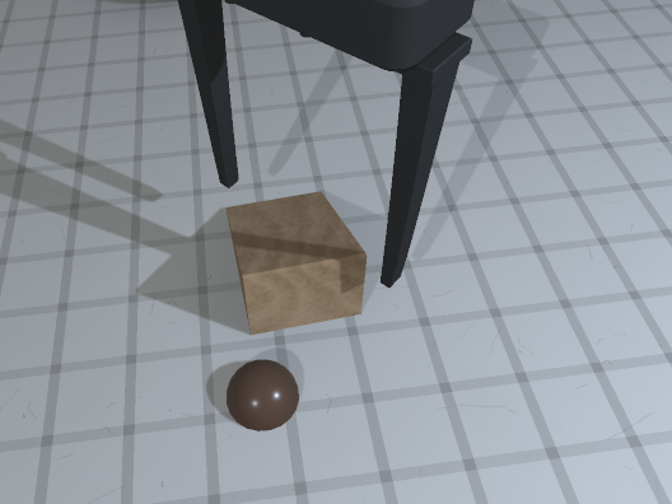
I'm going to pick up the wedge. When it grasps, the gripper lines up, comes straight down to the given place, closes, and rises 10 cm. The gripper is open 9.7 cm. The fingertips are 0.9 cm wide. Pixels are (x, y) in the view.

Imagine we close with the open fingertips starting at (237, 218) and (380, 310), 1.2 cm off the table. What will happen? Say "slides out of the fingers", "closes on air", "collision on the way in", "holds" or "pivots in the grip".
collision on the way in
